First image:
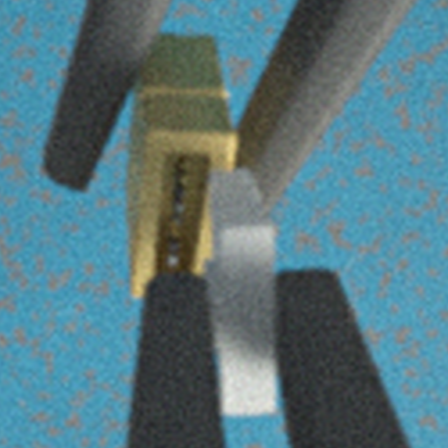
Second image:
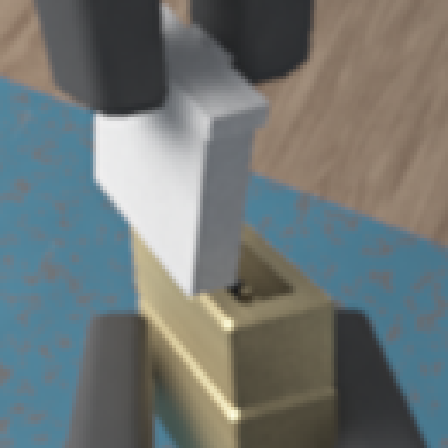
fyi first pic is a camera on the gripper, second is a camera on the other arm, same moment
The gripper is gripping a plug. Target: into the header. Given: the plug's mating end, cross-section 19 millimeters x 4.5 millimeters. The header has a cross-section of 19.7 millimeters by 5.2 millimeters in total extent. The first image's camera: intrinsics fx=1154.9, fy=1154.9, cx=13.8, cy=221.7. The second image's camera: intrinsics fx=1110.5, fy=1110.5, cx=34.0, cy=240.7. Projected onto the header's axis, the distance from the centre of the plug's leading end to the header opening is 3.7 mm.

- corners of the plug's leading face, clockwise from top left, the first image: (209, 169), (251, 167), (251, 321), (212, 322)
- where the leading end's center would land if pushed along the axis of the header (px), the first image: (227, 227)
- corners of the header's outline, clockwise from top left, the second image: (157, 219), (206, 207), (298, 292), (241, 306)
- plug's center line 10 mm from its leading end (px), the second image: (167, 136)
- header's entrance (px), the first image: (180, 222)
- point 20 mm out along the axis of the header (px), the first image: (193, 342)
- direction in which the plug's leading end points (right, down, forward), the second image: [0.02, 0.77, 0.64]
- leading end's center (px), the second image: (161, 228)

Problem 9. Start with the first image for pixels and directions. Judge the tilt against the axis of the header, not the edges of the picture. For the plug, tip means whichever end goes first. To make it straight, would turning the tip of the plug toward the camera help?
Yes

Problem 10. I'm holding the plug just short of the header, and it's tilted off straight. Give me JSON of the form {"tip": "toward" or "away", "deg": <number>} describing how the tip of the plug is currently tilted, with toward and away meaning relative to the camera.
{"tip": "away", "deg": 15}
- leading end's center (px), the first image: (230, 247)
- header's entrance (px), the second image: (222, 252)

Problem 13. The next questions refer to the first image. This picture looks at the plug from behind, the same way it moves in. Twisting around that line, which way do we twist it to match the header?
Clockwise.

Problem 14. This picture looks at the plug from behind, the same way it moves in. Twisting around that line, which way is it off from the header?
Counterclockwise.
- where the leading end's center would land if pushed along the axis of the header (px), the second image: (164, 264)
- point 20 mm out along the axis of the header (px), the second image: (208, 42)

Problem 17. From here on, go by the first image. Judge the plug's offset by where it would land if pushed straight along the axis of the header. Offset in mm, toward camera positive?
-1.7 mm

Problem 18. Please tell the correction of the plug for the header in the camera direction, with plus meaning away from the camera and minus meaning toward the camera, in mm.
-1.7 mm

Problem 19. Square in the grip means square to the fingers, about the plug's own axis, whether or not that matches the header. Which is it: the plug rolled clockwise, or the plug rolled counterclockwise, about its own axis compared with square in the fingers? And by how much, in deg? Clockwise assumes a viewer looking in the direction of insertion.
0°

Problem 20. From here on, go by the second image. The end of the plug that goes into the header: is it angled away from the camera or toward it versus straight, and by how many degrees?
Away from the camera, 13°

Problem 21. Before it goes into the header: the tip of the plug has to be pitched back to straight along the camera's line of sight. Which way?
Toward the lens
